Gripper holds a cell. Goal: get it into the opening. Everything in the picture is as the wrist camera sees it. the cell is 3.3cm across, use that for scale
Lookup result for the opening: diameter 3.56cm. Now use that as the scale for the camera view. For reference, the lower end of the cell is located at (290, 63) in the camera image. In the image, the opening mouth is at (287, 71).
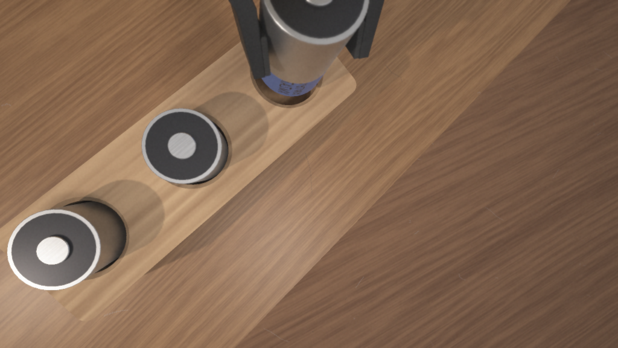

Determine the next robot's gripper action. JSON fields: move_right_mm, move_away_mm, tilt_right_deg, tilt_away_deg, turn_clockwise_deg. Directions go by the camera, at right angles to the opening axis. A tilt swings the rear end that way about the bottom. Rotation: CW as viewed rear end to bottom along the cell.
{"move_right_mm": 0.0, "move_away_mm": 0.0, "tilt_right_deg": 0, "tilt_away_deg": 0, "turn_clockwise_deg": 0}

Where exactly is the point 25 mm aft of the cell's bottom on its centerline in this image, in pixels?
(298, 41)

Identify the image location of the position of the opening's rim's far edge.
(298, 40)

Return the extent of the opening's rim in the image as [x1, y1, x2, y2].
[253, 37, 319, 104]

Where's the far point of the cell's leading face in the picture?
(301, 33)

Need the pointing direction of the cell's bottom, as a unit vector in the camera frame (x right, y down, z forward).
[-0.19, 0.00, 0.98]

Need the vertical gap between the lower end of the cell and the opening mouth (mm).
11.4

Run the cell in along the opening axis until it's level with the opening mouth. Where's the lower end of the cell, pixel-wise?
(287, 71)

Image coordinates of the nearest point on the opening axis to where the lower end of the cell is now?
(290, 63)
